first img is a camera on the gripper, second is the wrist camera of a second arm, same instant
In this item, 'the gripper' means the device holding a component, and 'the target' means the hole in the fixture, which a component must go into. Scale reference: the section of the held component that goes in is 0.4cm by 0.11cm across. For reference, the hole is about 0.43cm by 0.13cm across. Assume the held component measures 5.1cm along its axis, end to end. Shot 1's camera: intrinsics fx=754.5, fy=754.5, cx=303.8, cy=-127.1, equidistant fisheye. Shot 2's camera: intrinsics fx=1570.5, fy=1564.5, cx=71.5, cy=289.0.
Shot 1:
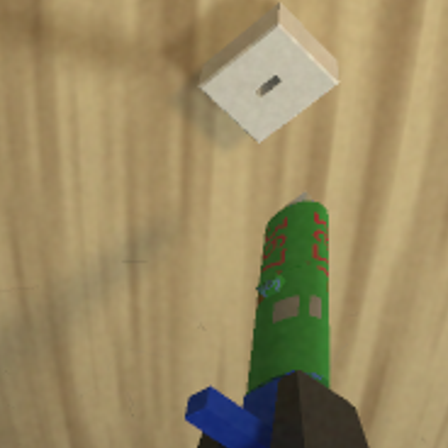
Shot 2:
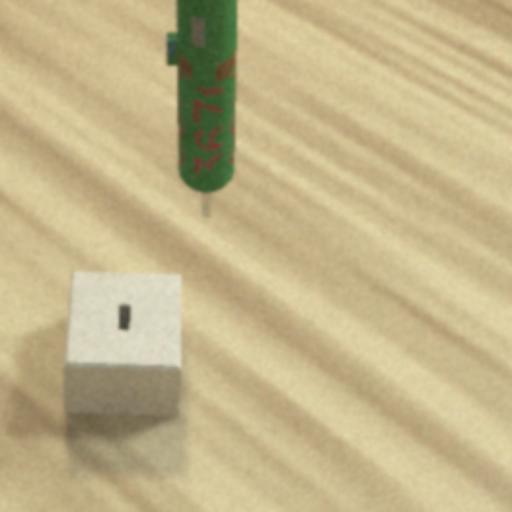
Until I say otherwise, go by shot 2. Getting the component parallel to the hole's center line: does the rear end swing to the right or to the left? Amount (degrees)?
Right, 3 deg
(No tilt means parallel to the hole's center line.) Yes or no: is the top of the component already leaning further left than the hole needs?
yes
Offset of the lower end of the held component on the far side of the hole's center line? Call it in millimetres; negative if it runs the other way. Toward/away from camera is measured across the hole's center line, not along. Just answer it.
-1.4
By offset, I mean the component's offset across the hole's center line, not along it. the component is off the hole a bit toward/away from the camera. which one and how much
toward, 1.4 mm
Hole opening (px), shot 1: (267,86)
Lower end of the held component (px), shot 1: (297,201)
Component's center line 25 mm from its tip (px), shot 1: (290,332)
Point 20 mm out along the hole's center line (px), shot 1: (260,162)
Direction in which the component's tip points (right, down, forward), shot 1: [0.02, -0.17, 0.99]
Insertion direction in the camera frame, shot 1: [0.00, -0.21, 0.98]
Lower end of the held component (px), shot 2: (206,206)
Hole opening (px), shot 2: (124,316)
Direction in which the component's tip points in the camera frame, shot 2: [0.05, 0.75, 0.66]
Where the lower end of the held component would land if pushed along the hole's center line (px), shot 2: (197,328)
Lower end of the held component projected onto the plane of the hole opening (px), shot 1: (298,129)
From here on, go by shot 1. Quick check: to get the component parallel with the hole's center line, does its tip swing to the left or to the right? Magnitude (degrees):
Left, 1 deg
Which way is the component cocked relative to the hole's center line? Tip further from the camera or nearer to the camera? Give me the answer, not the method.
Further
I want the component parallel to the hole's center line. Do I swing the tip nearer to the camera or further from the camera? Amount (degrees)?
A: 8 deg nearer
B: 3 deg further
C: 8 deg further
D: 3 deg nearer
D
